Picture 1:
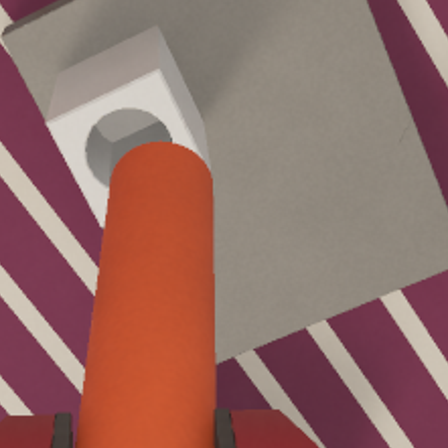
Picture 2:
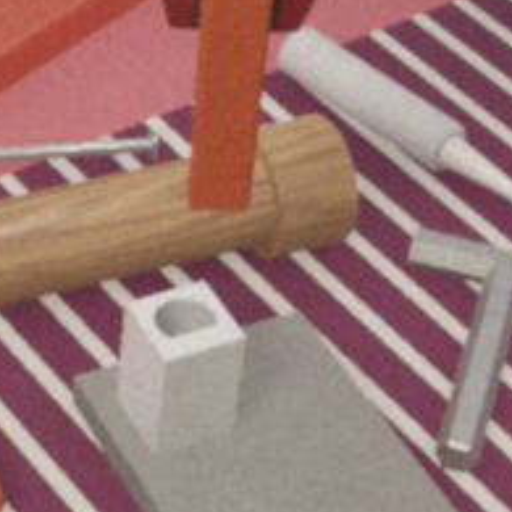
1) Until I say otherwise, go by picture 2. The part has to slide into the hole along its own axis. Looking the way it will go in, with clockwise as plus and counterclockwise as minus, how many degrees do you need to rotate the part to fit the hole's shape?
-24°

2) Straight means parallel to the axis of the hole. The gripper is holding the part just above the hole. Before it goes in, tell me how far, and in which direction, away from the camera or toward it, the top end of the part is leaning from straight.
10 degrees, toward the camera

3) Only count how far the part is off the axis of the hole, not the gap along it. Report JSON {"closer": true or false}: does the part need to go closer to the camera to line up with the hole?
{"closer": true}

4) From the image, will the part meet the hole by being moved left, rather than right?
Yes

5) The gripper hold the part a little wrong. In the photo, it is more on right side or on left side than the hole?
Right side

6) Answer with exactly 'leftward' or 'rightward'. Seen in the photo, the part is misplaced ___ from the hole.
rightward
